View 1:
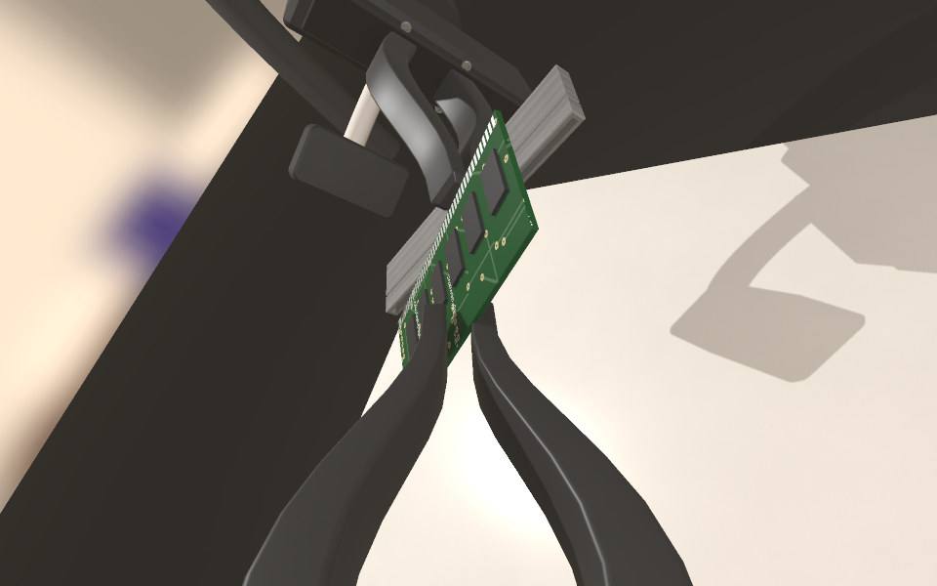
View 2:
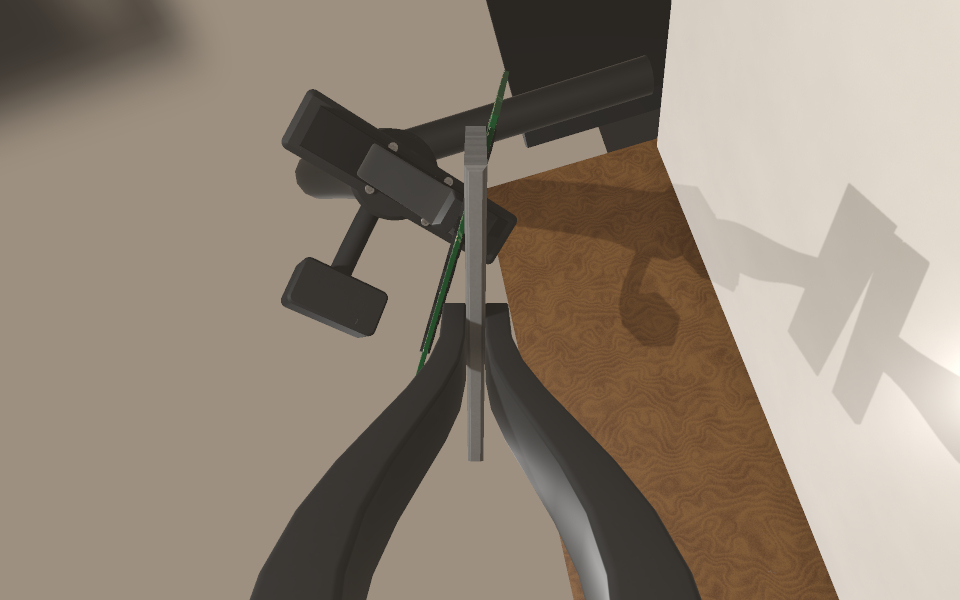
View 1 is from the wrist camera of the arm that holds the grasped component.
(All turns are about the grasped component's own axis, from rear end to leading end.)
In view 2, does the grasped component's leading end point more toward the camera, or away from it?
toward
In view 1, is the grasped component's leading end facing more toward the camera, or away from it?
away
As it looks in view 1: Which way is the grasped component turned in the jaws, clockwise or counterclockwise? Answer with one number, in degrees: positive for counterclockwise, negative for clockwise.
-20.5
